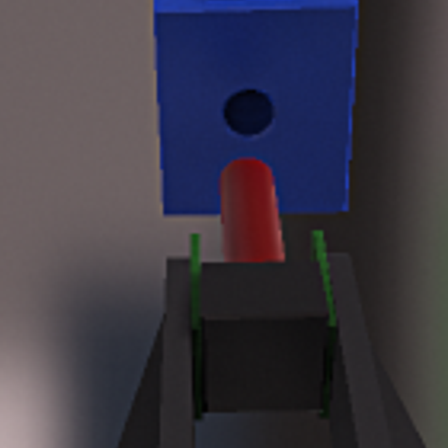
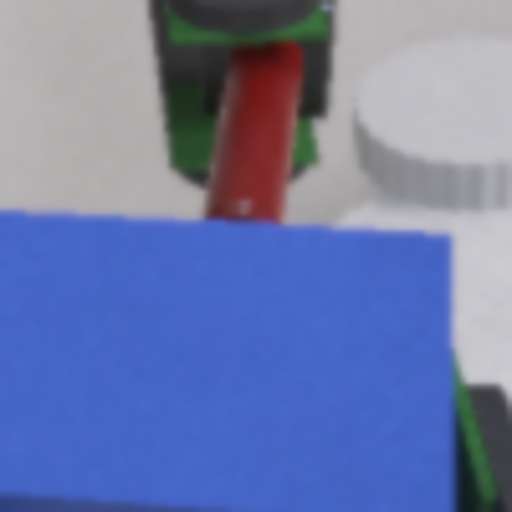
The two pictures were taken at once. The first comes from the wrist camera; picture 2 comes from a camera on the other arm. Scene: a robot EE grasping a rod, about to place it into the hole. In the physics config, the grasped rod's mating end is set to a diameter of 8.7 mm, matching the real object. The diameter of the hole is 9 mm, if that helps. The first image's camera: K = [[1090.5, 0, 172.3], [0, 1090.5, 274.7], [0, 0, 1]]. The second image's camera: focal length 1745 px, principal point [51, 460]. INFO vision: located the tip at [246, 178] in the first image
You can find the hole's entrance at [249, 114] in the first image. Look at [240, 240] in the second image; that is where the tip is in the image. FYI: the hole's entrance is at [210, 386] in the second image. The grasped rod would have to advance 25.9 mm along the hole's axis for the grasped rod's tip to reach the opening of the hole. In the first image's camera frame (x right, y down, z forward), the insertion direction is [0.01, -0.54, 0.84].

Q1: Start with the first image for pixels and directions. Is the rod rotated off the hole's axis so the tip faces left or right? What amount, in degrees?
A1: 0.0°

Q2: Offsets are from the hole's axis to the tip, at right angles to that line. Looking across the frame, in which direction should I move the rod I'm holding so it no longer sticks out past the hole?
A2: To the right.
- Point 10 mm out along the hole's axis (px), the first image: [252, 138]
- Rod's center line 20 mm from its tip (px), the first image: [252, 243]
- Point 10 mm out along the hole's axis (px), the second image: [220, 320]
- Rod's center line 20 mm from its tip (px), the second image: [255, 138]
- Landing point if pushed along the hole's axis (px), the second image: [216, 401]
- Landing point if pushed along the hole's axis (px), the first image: [239, 111]
